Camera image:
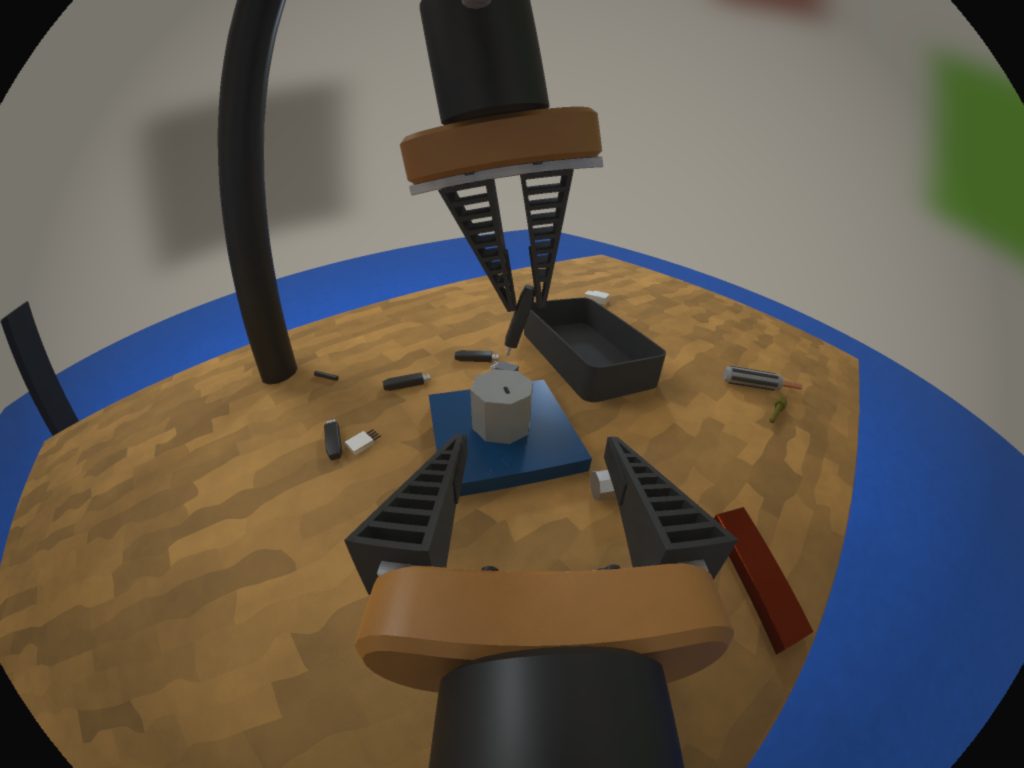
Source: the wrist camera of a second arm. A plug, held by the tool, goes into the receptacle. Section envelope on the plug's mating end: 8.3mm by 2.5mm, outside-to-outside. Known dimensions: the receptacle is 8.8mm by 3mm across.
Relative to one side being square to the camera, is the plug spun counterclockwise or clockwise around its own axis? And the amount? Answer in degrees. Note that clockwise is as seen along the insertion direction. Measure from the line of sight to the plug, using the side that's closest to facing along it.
Unclear from this view: probably between 3° clockwise and 32° counterclockwise. I'd look again from closer, or from another side.
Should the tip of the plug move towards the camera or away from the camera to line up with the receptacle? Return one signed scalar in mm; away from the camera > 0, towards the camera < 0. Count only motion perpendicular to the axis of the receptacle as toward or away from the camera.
0.7
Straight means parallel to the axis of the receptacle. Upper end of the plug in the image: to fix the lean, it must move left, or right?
left
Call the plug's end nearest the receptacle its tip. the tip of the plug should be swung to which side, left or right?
right
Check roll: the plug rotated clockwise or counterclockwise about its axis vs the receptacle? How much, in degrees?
Hard to tell from this view: probably between 43° clockwise and 9° clockwise. I'd look again from closer, or from another side.
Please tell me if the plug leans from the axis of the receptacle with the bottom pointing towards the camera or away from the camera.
Towards
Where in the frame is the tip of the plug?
[507, 353]
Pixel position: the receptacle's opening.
[506, 390]
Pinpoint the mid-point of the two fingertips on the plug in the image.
[526, 305]
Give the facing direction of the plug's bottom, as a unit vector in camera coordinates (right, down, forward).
[-0.31, 0.82, 0.49]
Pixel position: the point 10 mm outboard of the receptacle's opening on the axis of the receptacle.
[506, 378]
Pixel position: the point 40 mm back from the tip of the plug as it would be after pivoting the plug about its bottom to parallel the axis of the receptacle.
[508, 294]
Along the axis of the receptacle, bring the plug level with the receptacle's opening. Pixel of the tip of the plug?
[506, 390]
